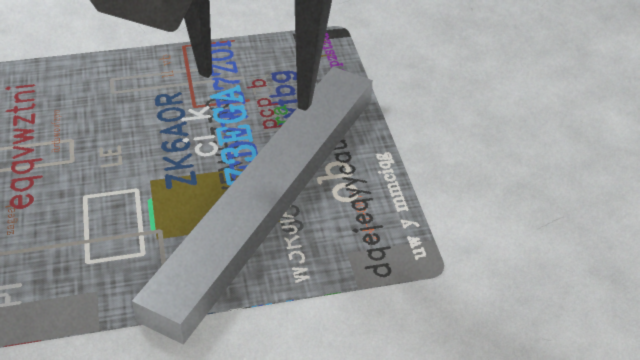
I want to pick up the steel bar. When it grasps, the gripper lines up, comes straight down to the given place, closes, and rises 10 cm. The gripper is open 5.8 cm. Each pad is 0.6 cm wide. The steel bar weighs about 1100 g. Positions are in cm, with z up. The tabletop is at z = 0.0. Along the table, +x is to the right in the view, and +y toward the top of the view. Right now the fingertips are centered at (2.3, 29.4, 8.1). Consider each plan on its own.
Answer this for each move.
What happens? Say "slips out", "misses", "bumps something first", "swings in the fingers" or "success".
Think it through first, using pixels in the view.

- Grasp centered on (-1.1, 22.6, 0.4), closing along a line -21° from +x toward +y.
Open fingertips: (148, 252) and (238, 282)
Their height above the table: 0.4 cm
Way in: clear.
The fingers overlap it by 1.5 cm from their tips.
Width at the pads: 3.2 cm
Once gripped, the pads press on it about 10° from head-on.
Weight: about 1100 g
Center of mass: (268, 187), 7.2 cm horizontally from the middle of where it's gripped
That's more twist than the pads can resist.
Answer: swings in the fingers

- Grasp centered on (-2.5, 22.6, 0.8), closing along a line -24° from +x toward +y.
Open fingertips: (124, 246) and (212, 279)
Their height above the table: 0.8 cm
Way in: a finger hits the steel bar at (209, 269).
Answer: bumps something first

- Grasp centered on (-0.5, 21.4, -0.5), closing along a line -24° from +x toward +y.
Open fingertips: (158, 277) and (246, 311)
Their height above the table: -0.5 cm
Way in: a finger hits the table at (151, 267).
Answer: bumps something first

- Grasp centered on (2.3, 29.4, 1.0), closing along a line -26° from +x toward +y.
Open fingertips: (217, 163) and (298, 193)
Their height above the table: 1.0 cm
Way in: clear.
The fingers overlap it by 0.9 cm from their tips.
Width at the pads: 3.1 cm
Once gripped, the pads press on it head-on.
Weight: about 1100 g
Center of mass: (268, 187), 0.3 cm horizontally from the middle of where it's gripped
The pads can hold that.
Answer: success

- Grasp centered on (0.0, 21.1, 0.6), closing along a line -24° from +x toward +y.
Open fingertips: (164, 269) and (254, 303)
Their height above the table: 0.6 cm
Way in: clear.
The fingers overlap it by 1.3 cm from their tips.
Width at the pads: 3.1 cm
Once gripped, the pads press on it head-on.
Weight: about 1100 g
Center of mass: (268, 187), 8.2 cm horizontally from the middle of where it's gripped
That's more twist than the pads can resist.
Answer: swings in the fingers

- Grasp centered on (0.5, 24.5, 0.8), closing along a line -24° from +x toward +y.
Open fingertips: (179, 224) and (266, 255)
Their height above the table: 0.8 cm
Way in: clear.
The fingers overlap it by 1.1 cm from their tips.
Width at the pads: 3.1 cm
Once gripped, the pads press on it about 5° from head-on.
Weight: about 1100 g
Center of mass: (268, 187), 5.0 cm horizontally from the middle of where it's gripped
That's more twist than the pads can resist.
Answer: swings in the fingers
